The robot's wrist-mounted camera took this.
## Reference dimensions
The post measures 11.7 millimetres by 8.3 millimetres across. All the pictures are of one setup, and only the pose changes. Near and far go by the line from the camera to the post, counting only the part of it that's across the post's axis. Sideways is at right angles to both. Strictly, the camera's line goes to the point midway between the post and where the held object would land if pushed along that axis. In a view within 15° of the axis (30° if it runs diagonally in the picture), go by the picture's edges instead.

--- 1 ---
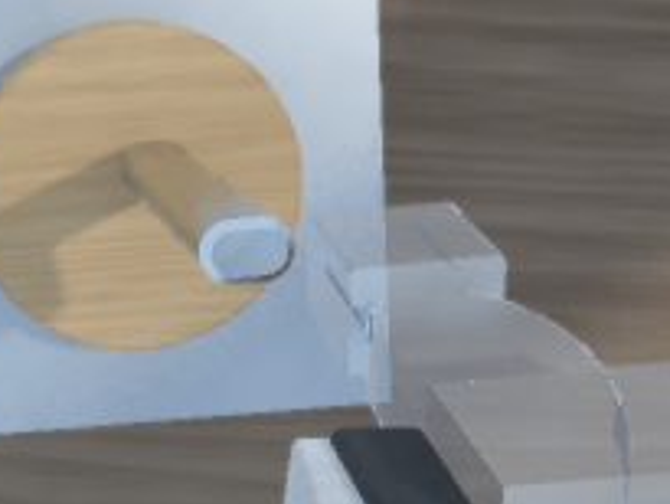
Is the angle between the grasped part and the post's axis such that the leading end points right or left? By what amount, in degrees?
2 deg left
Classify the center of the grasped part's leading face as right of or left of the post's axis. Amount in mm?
14 mm right
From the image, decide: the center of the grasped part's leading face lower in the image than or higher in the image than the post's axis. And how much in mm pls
1 mm higher
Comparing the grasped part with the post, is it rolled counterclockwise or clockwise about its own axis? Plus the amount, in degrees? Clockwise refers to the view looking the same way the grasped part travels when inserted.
0 deg
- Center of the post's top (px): [249, 253]
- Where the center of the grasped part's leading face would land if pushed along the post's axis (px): [366, 249]

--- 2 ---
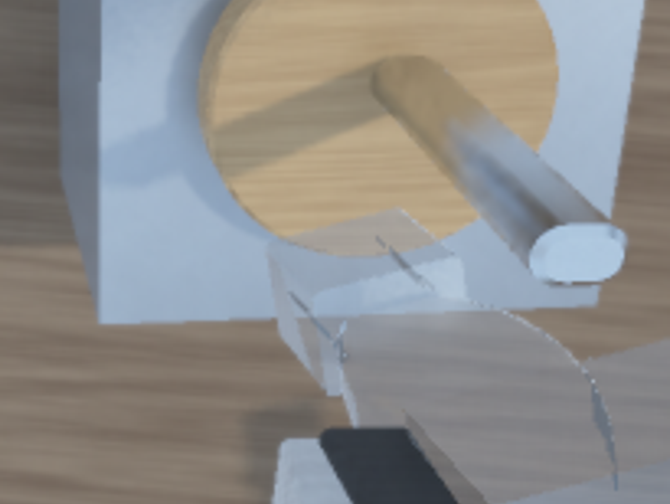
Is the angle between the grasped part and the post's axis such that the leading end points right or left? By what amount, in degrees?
7 deg left
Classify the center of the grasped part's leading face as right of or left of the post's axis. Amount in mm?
23 mm left
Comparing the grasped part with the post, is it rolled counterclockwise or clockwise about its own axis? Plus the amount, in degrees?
11 deg counterclockwise
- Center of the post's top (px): [583, 259]
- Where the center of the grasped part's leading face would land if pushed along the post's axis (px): [333, 262]

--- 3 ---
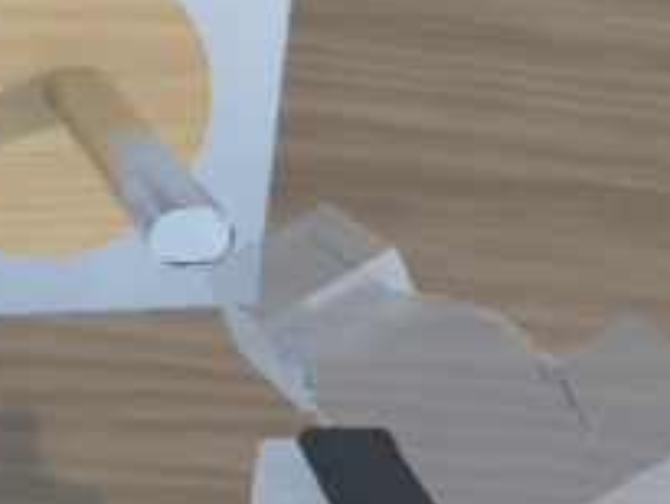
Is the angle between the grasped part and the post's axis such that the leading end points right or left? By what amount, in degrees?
7 deg left
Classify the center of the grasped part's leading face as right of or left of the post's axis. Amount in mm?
4 mm right
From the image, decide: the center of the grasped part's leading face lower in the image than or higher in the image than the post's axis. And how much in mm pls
4 mm higher
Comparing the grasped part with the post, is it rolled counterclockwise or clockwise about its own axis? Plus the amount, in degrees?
27 deg counterclockwise
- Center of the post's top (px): [195, 240]
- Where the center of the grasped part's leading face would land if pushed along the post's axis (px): [226, 213]

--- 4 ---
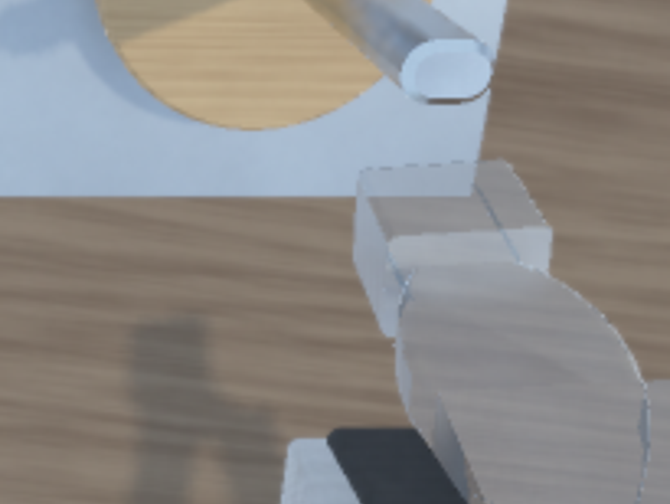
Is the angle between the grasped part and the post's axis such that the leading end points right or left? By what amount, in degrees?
5 deg right
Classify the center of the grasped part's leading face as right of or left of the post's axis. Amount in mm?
6 mm left
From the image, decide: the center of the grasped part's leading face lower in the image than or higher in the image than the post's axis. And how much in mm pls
12 mm lower
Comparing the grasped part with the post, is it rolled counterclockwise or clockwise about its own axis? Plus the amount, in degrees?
7 deg counterclockwise
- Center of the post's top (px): [452, 75]
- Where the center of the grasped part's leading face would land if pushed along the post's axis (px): [389, 170]

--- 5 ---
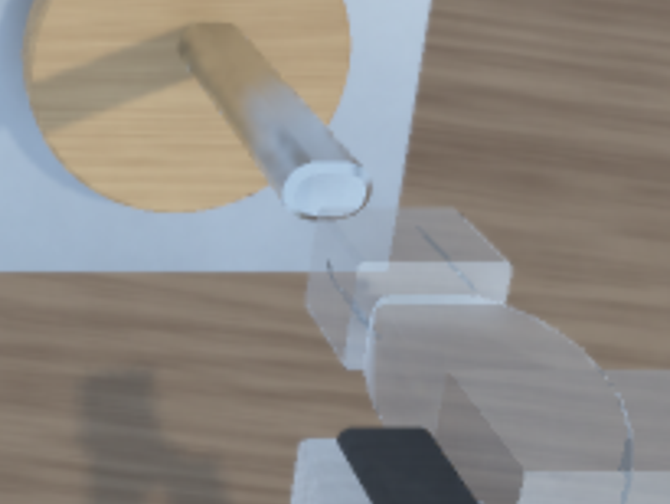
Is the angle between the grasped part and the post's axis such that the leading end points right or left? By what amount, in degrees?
0 deg
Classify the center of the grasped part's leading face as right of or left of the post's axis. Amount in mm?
0 mm
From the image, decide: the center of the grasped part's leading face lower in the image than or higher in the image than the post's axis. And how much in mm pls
0 mm
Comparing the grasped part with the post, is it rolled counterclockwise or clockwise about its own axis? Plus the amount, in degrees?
0 deg
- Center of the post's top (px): [330, 194]
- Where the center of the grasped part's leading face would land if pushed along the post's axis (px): [330, 194]

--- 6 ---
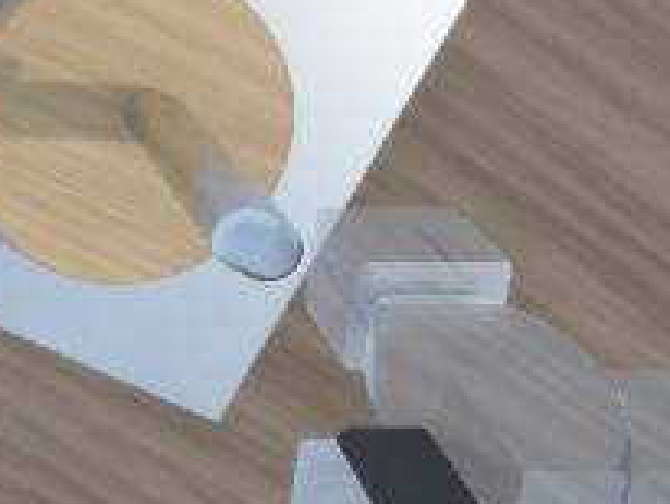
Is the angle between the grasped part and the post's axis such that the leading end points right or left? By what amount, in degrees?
1 deg left
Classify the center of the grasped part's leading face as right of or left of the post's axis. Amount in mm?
12 mm right
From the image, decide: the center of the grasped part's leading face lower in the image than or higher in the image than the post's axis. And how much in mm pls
1 mm higher
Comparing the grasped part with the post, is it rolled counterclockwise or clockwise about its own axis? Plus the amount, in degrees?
25 deg counterclockwise
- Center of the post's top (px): [260, 248]
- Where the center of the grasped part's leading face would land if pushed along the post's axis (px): [362, 240]

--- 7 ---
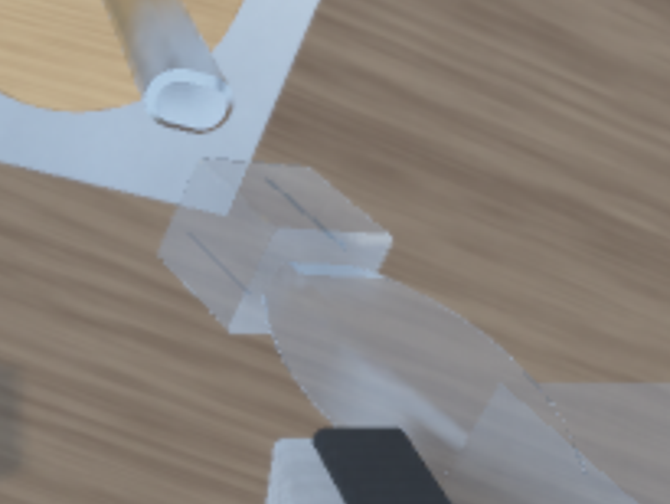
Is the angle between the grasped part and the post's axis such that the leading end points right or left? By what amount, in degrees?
16 deg left
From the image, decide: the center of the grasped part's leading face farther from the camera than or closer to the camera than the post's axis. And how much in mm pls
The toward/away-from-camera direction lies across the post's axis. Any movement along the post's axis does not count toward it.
2 mm farther
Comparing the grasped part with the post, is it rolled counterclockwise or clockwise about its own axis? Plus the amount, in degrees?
1 deg clockwise
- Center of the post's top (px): [191, 105]
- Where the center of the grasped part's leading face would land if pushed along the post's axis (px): [192, 121]

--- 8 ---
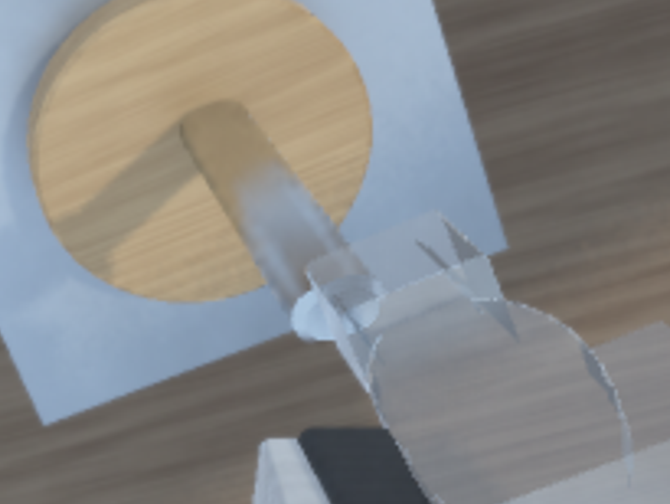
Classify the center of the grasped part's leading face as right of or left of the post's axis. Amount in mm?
7 mm right
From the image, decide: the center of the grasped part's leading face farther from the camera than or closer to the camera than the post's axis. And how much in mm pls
2 mm closer
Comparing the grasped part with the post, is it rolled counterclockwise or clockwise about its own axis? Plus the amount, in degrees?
2 deg counterclockwise
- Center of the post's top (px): [342, 314]
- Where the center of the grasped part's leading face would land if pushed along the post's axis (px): [381, 274]
